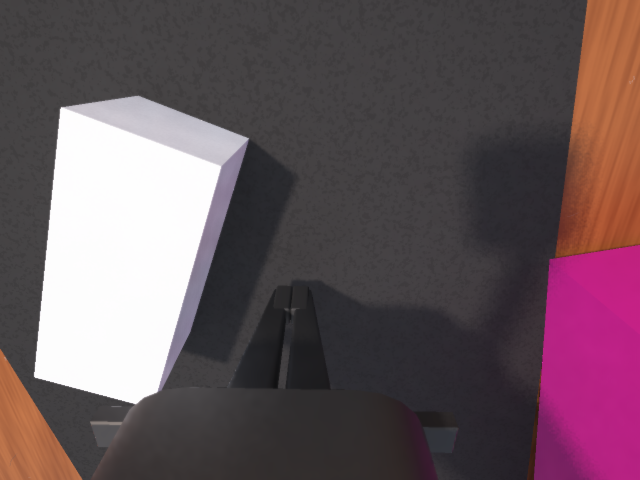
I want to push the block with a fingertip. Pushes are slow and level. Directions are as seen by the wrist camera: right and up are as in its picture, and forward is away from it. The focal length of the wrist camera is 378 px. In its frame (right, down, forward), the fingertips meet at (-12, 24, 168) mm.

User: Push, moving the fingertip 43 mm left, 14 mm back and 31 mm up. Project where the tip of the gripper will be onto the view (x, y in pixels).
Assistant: (183, 220)

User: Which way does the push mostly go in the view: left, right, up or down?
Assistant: left

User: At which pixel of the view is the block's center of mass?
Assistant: (145, 253)

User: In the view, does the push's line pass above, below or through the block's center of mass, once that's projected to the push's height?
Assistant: Above it

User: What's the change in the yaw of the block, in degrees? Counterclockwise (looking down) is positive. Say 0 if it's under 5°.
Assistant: 25

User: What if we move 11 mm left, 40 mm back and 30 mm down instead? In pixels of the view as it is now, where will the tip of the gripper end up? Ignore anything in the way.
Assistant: (253, 399)

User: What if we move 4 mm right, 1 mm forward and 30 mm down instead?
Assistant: (302, 360)
